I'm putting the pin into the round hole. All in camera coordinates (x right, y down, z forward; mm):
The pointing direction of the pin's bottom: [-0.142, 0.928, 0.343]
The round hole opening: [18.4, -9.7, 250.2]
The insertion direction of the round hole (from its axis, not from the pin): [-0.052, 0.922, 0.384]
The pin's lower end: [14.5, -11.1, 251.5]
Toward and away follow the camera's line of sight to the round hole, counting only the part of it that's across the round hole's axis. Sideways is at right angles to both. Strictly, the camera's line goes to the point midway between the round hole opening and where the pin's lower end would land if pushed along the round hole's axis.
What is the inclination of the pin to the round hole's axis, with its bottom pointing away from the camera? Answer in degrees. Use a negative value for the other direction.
-2.8
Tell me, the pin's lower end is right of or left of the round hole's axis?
left
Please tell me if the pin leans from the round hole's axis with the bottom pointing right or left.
left
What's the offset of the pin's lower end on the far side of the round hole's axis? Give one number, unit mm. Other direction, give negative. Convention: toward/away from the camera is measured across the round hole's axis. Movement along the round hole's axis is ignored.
1
